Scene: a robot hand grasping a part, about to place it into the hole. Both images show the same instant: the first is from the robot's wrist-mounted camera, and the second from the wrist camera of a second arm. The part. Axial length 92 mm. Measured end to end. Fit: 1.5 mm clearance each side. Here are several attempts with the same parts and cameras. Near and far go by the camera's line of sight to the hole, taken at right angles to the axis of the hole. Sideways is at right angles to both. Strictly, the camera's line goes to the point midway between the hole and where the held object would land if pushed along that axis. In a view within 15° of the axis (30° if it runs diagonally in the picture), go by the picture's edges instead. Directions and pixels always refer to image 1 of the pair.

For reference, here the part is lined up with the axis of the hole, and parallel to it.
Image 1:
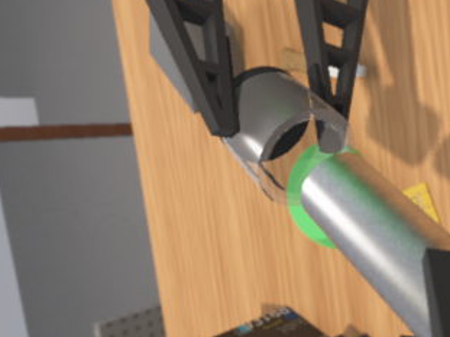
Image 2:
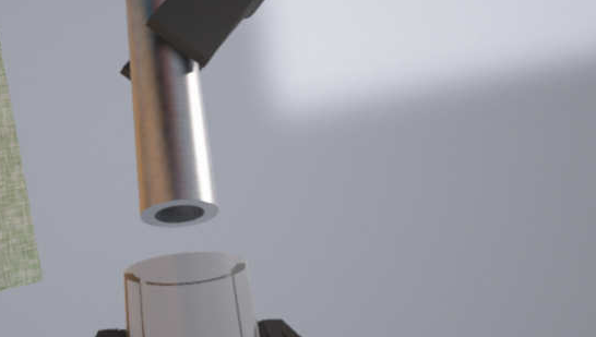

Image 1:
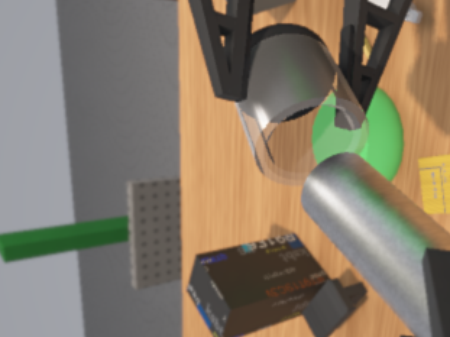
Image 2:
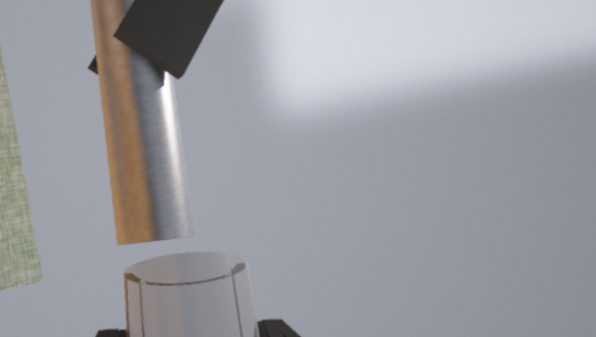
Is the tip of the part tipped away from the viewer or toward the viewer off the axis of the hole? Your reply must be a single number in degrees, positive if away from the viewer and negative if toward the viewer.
9
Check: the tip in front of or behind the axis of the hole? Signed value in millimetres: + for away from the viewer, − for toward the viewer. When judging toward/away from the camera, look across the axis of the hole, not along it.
9
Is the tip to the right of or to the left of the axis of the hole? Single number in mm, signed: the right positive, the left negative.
1
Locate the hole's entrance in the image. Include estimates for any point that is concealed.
(313, 145)

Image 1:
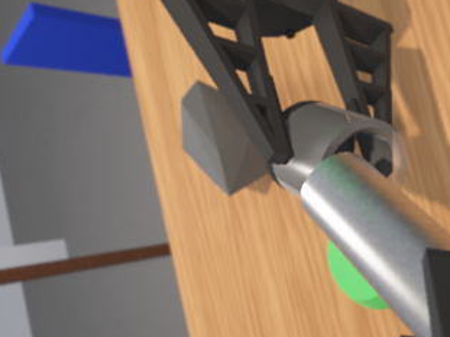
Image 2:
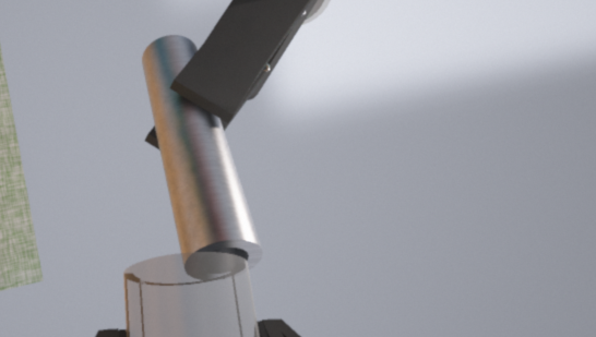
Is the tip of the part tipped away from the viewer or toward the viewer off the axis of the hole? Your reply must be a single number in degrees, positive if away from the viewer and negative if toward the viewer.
-7
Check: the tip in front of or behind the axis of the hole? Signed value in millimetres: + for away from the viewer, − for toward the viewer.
-10
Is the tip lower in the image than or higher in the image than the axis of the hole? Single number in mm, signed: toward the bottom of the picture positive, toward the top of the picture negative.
7
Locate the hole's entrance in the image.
(364, 174)

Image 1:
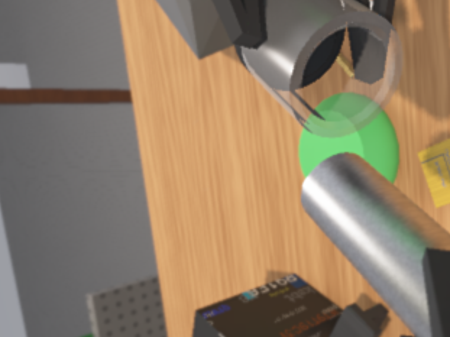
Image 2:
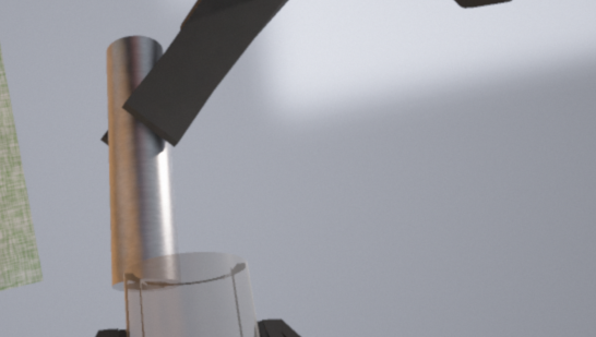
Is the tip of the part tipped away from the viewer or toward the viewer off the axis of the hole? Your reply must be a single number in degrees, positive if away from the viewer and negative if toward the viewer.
2
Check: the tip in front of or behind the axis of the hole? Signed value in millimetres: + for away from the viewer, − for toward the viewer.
21
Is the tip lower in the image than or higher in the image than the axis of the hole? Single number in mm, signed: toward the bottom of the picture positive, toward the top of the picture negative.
24
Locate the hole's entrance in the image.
(349, 79)
